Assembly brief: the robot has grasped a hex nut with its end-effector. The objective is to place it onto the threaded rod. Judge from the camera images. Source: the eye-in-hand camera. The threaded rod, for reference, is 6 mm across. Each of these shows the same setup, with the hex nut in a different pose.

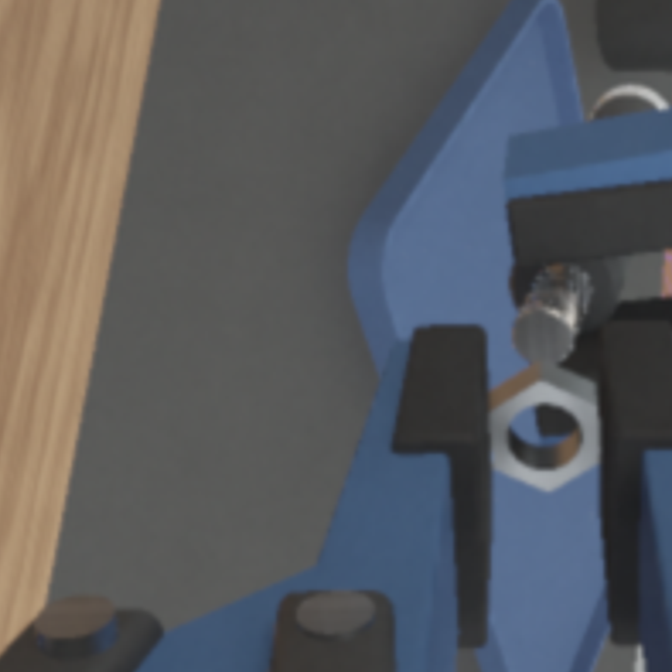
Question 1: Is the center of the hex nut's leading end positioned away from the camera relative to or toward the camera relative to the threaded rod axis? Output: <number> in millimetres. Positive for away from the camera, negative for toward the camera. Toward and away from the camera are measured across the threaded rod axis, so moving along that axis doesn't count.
5.5
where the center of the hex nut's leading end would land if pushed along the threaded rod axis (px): [549, 398]

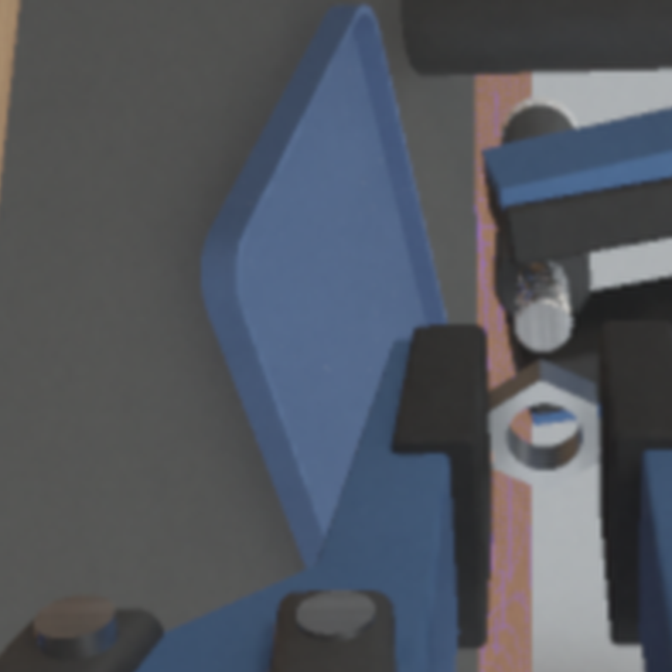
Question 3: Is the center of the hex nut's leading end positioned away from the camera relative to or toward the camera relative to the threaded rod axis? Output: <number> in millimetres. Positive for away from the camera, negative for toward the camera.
0.0
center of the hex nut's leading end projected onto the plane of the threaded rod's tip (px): [542, 326]

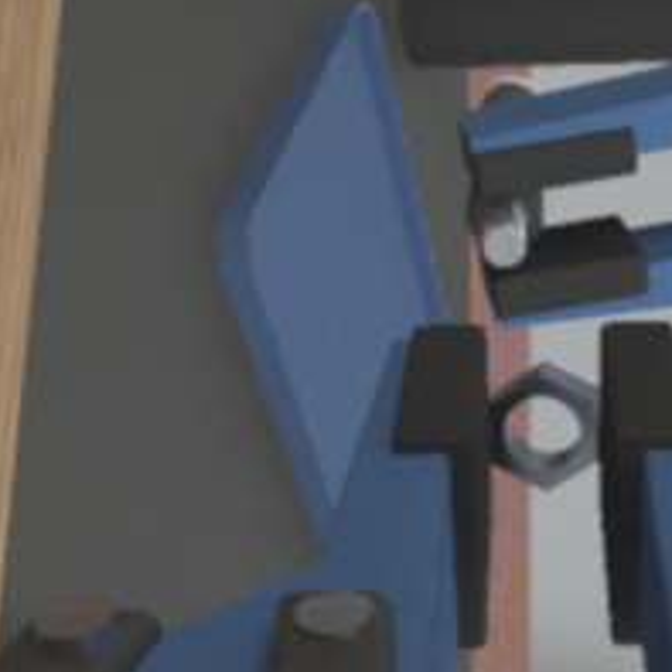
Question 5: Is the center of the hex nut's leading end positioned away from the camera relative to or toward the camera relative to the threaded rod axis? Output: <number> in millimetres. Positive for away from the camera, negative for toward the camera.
-7.0
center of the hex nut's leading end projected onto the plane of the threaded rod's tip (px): [543, 197]

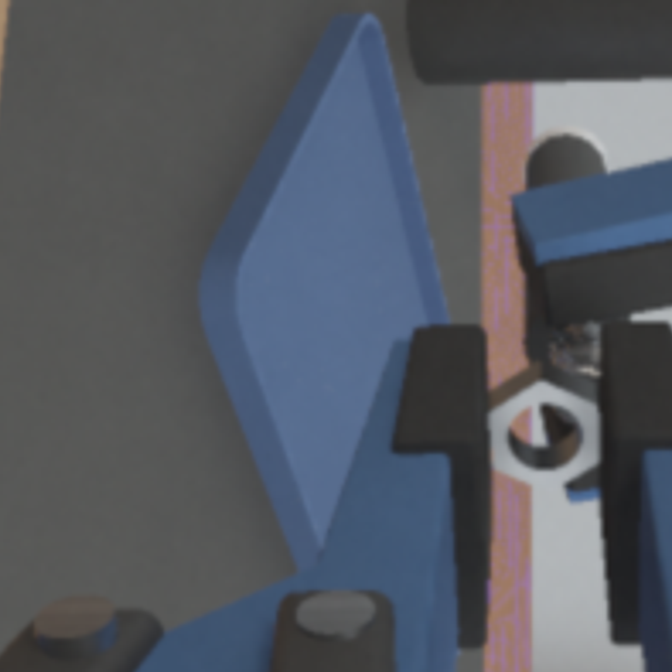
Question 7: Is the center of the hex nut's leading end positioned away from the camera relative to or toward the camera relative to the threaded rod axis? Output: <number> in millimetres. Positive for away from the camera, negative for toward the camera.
0.5
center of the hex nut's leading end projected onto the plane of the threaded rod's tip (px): [543, 404]

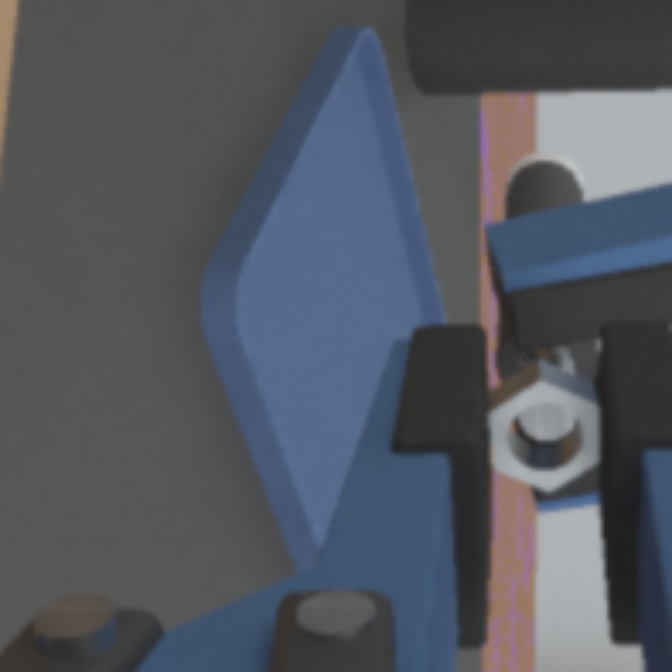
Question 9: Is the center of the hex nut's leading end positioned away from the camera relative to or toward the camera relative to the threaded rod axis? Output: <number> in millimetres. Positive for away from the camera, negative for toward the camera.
-5.5
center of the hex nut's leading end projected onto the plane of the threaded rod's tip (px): [542, 366]

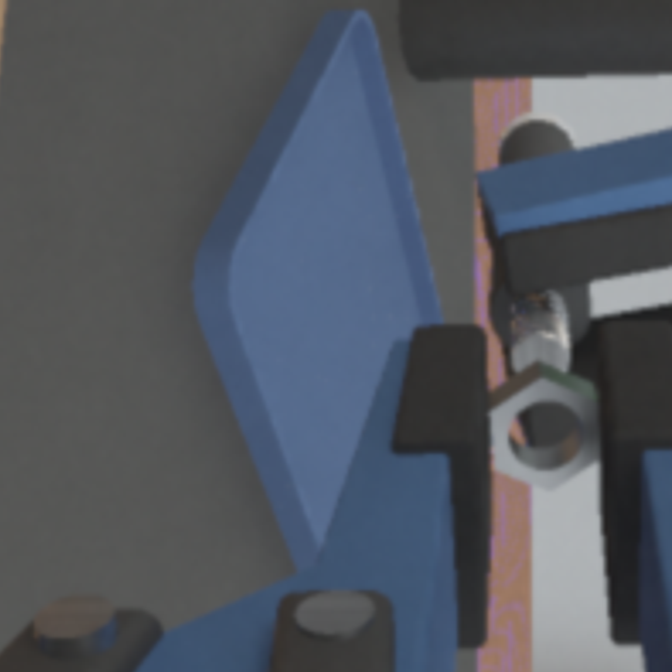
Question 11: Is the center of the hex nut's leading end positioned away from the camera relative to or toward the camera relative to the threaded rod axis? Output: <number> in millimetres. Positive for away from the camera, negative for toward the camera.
0.2
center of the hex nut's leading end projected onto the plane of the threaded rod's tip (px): [540, 362]

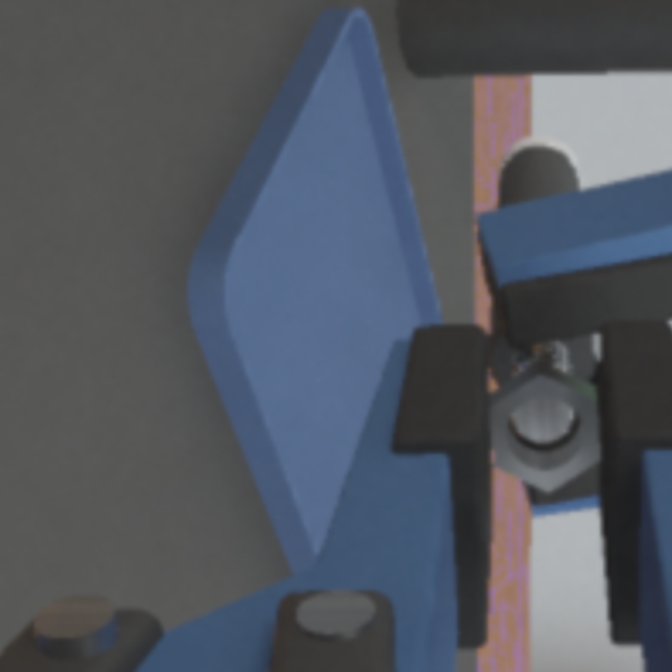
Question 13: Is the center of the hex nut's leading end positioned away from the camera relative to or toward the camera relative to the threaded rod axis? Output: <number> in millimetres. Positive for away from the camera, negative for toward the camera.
-1.8
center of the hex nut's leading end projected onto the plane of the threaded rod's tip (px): [544, 399]

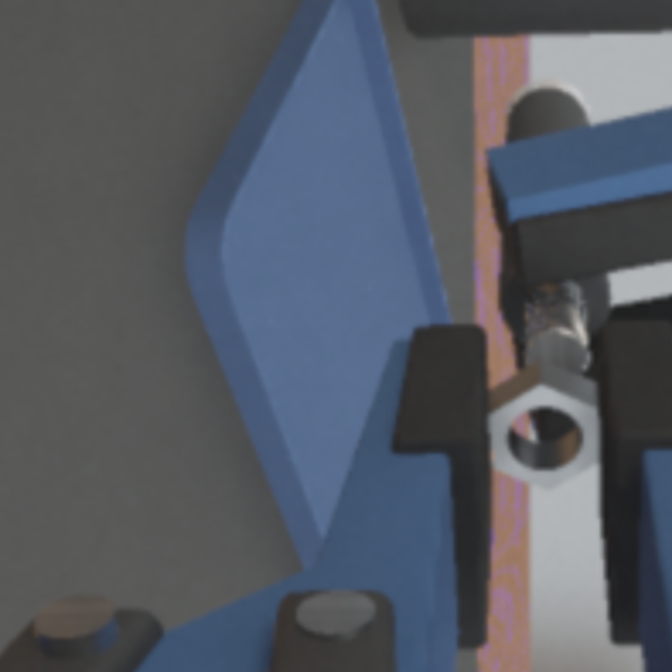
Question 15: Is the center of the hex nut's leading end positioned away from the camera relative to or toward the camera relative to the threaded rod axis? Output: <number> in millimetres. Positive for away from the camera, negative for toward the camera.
5.0
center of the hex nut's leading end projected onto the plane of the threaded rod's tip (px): [544, 407]
